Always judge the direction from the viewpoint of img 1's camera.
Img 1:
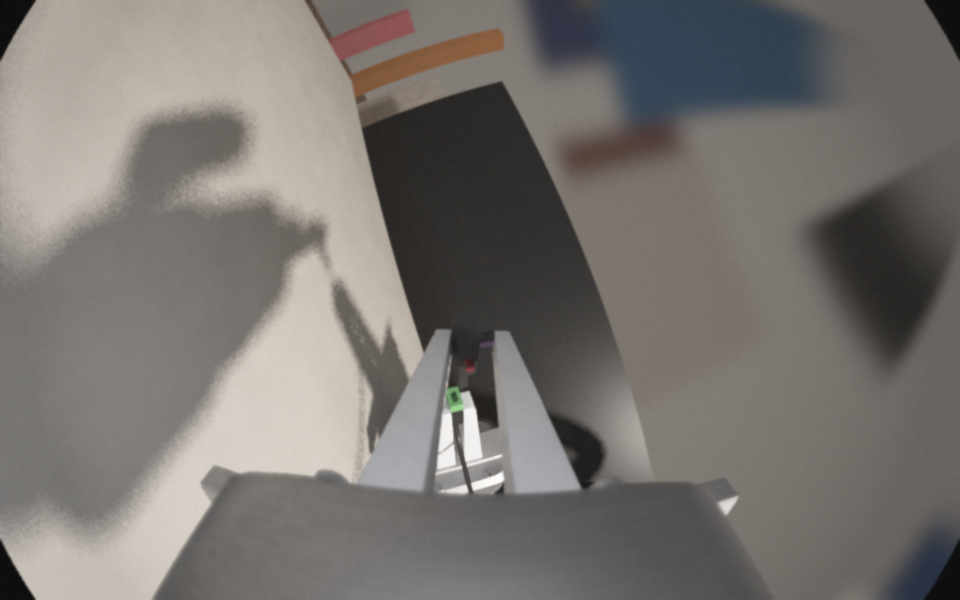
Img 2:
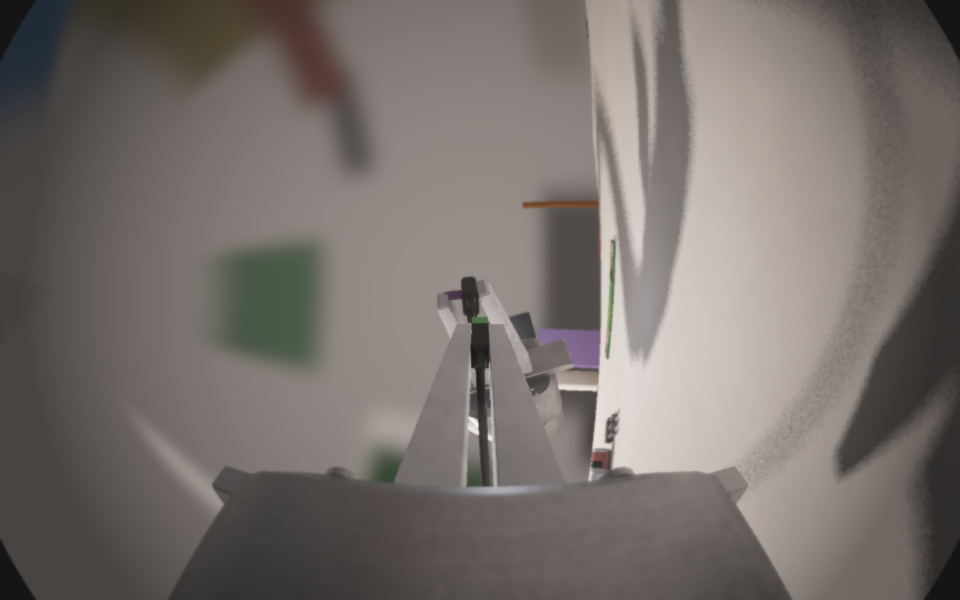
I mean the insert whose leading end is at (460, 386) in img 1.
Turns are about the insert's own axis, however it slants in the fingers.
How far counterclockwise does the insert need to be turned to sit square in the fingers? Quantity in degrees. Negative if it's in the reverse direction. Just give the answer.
-15
